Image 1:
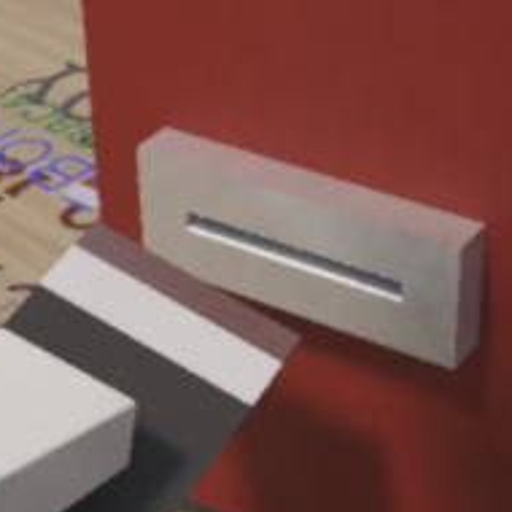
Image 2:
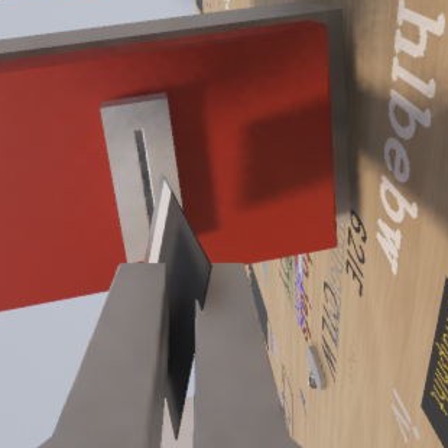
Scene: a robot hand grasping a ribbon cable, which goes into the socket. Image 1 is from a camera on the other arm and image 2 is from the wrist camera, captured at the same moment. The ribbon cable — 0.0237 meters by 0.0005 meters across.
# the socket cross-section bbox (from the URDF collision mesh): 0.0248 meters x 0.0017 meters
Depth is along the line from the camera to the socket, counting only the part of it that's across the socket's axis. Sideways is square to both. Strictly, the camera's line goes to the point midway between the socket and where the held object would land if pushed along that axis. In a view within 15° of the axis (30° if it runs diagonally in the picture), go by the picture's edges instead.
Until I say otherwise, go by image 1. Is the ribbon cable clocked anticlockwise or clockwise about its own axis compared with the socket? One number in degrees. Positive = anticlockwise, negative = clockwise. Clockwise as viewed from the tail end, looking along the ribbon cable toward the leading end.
-18.9
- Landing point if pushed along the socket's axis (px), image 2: (150, 207)
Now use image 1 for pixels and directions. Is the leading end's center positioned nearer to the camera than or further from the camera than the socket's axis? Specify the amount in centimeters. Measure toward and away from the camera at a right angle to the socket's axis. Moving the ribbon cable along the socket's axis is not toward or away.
Further, 0.38 cm
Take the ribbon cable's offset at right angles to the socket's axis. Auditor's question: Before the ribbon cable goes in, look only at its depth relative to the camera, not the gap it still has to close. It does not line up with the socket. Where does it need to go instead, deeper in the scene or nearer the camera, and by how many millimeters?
Nearer the camera, 3.8 mm
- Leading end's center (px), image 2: (151, 228)
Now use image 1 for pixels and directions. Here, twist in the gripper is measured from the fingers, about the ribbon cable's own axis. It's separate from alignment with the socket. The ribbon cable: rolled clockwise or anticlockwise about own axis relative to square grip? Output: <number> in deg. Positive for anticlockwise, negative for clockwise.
-11.3
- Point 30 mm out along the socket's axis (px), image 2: (147, 277)
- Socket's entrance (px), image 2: (146, 184)
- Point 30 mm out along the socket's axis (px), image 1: (108, 415)
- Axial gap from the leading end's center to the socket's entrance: 0.83 cm
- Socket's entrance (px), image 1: (290, 255)
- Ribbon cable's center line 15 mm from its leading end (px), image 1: (115, 379)
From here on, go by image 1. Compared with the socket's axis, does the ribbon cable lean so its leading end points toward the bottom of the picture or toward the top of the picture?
Up
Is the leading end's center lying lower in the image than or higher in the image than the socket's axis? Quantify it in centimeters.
Higher, 0.43 cm
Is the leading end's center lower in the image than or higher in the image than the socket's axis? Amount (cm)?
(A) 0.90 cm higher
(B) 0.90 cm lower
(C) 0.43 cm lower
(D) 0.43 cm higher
D
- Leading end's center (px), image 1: (196, 279)
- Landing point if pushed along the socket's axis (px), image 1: (242, 240)
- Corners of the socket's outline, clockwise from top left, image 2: (134, 131), (142, 130), (158, 233), (150, 235)
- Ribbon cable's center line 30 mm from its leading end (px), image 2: (186, 332)
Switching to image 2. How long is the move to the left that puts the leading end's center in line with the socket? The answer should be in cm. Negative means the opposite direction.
0.08
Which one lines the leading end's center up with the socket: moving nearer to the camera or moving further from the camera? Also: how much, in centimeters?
Nearer, 0.57 cm
